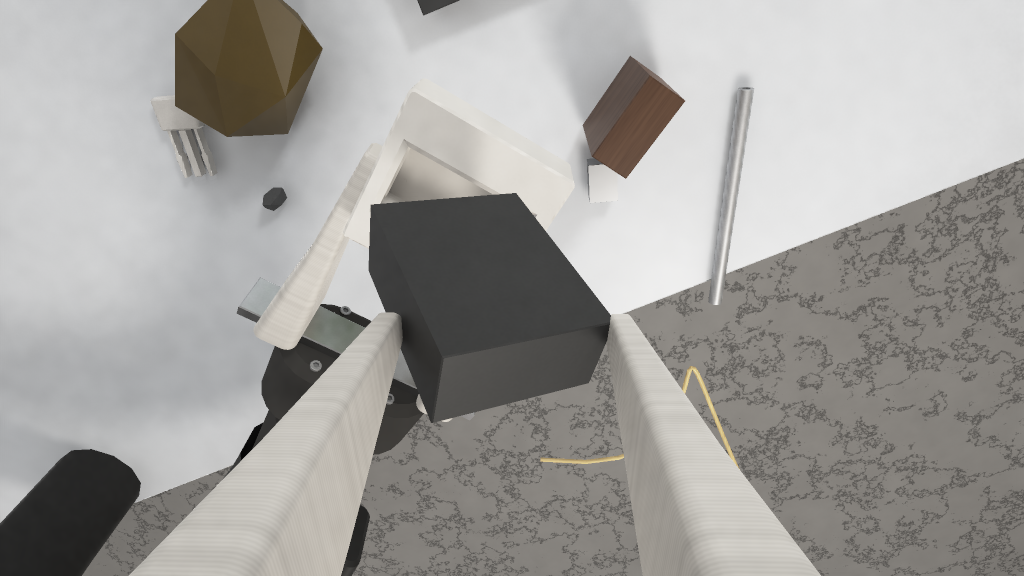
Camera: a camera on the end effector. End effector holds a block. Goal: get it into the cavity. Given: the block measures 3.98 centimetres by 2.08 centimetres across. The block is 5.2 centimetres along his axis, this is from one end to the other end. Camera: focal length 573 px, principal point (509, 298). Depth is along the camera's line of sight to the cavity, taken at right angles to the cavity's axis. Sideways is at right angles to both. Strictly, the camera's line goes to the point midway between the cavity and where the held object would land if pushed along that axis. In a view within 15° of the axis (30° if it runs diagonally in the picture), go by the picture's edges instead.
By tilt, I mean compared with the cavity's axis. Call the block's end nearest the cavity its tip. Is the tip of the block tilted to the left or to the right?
The tip is tilted to the left.
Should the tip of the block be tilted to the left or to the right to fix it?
The tip should be tilted to the right.
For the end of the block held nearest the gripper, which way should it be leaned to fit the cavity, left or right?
left
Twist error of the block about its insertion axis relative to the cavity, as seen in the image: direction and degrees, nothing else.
counterclockwise 21.7°
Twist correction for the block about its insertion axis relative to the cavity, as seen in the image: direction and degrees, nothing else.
clockwise 21.7°
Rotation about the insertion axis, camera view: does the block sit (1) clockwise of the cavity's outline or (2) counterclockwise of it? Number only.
2
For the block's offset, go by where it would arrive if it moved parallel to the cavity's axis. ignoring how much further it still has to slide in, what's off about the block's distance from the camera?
it's too close
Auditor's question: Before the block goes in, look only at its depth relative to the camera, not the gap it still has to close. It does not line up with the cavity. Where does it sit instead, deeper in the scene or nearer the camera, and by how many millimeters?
Nearer the camera, 4.3 mm
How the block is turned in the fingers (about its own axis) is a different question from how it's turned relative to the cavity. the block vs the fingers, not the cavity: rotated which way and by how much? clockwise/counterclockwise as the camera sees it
clockwise, 13.1°
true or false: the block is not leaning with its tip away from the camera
true
